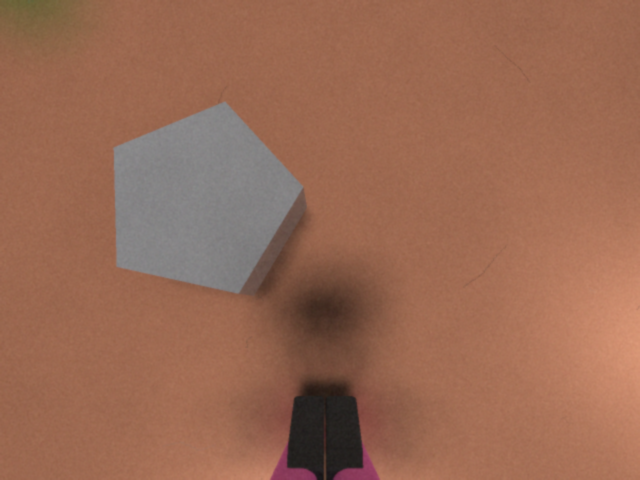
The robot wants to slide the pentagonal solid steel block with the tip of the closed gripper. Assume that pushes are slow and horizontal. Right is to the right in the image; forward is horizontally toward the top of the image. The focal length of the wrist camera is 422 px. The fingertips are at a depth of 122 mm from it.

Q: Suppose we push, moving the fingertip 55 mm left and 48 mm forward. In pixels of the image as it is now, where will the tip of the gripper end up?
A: [146, 254]

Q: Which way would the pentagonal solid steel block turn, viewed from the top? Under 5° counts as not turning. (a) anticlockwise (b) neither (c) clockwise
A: c
